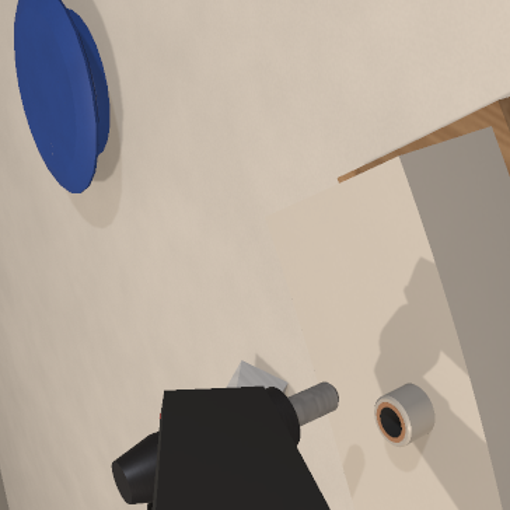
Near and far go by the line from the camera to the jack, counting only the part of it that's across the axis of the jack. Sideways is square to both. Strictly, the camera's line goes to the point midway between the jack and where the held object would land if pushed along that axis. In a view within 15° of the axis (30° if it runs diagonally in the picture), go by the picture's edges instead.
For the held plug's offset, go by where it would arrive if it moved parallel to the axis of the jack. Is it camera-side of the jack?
No.

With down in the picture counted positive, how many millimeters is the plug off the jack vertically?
-9 mm
